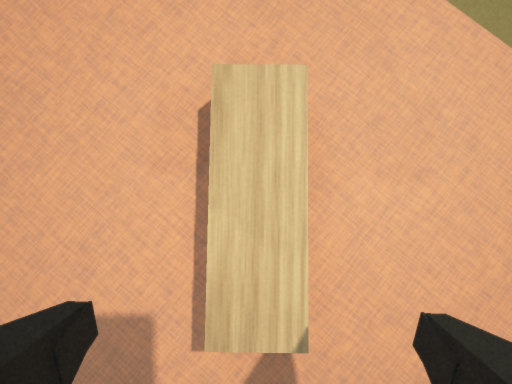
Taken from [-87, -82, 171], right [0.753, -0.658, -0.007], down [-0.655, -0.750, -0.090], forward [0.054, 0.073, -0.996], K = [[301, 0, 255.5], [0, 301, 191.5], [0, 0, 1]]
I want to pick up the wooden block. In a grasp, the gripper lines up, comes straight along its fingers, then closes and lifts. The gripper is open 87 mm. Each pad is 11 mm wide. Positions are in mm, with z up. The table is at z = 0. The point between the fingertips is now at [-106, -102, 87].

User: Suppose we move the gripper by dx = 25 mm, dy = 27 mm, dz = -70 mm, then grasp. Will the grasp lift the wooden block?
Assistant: Yes

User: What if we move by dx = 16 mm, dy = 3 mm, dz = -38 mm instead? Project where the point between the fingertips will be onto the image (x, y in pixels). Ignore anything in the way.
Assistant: [281, 257]
